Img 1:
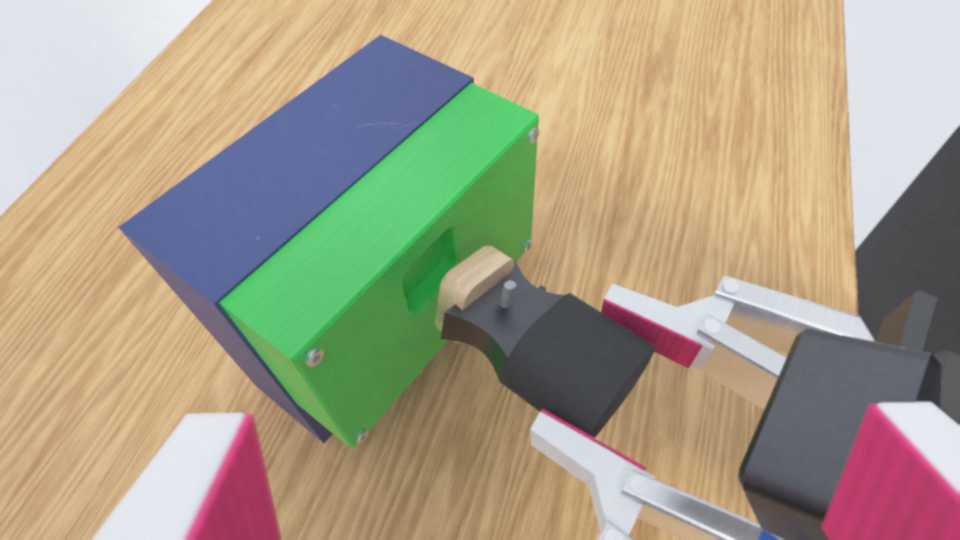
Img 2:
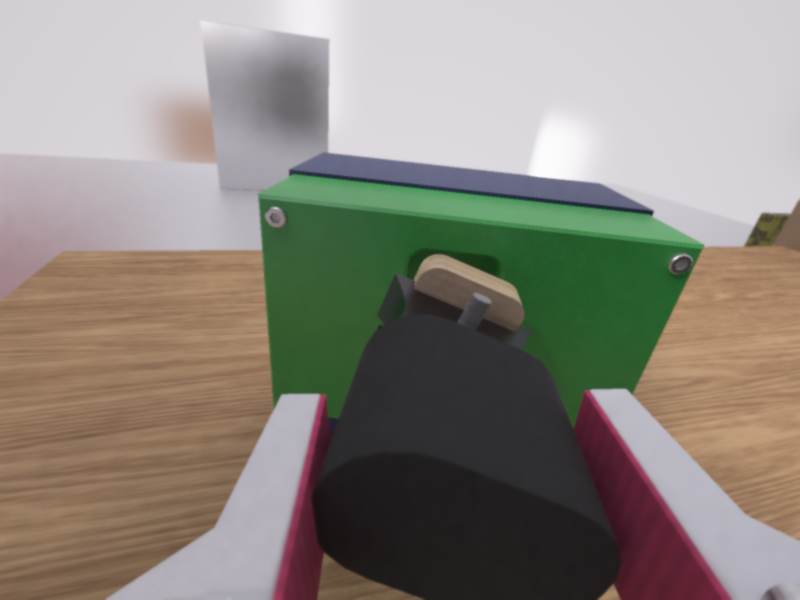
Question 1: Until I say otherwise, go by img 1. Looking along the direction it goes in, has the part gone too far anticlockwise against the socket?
No
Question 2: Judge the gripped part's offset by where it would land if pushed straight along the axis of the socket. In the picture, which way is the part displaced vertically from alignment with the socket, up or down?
Up
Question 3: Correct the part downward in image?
Yes
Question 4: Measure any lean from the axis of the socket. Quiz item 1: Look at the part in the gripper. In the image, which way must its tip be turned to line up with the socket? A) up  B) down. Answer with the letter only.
B
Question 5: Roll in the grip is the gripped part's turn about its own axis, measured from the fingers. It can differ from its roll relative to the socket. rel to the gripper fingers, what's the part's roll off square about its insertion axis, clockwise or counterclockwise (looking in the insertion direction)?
clockwise
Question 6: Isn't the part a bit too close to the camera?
Yes
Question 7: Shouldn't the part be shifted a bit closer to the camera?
No
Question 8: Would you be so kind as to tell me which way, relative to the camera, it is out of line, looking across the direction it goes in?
Toward the camera
